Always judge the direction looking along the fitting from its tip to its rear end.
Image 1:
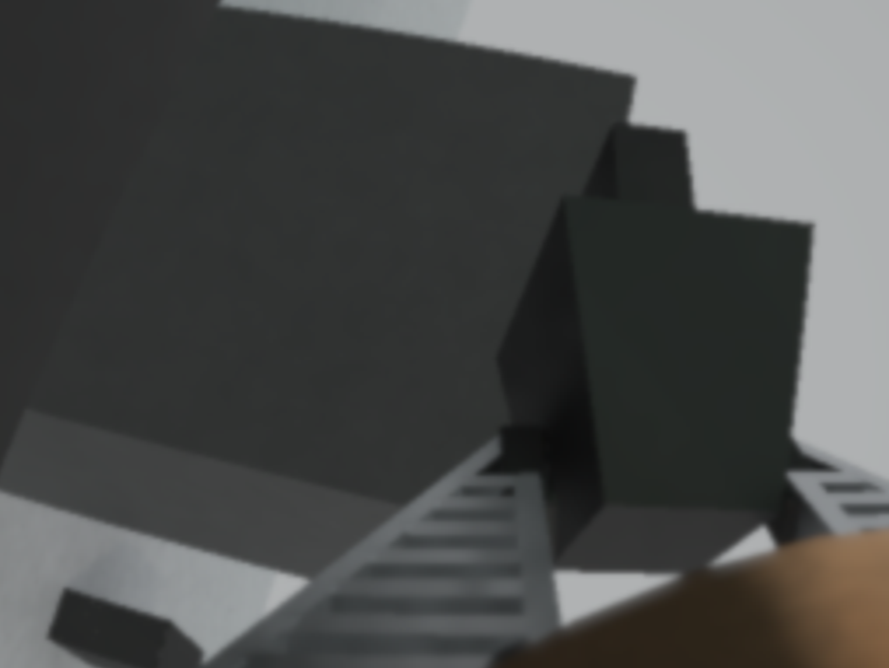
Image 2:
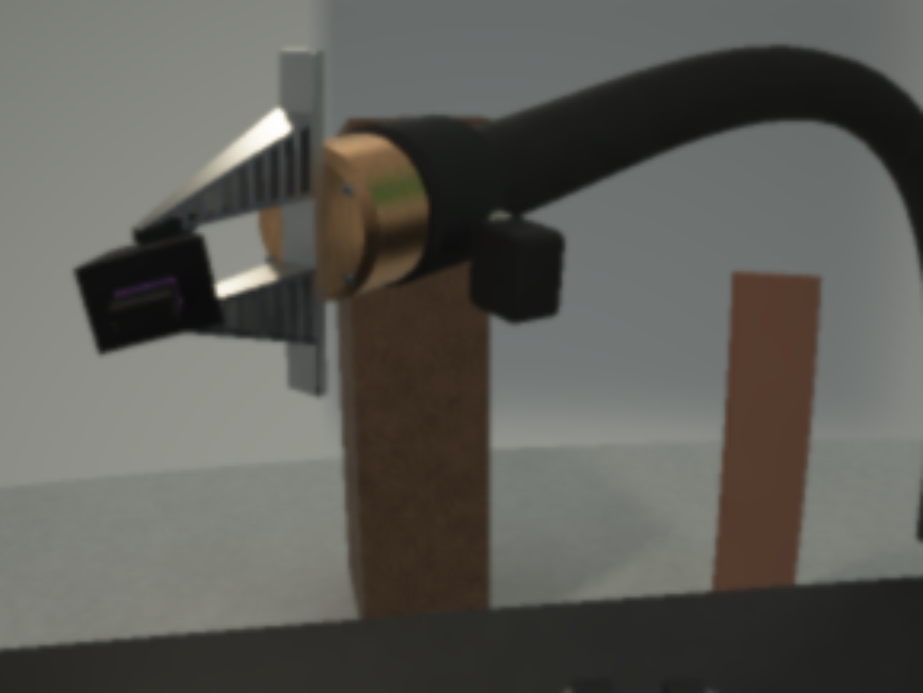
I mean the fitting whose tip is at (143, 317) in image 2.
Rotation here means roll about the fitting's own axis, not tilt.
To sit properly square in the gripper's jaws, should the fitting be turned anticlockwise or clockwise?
clockwise

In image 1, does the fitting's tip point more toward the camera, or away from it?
away

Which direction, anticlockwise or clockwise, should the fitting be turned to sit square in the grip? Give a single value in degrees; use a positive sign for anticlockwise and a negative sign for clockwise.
-9
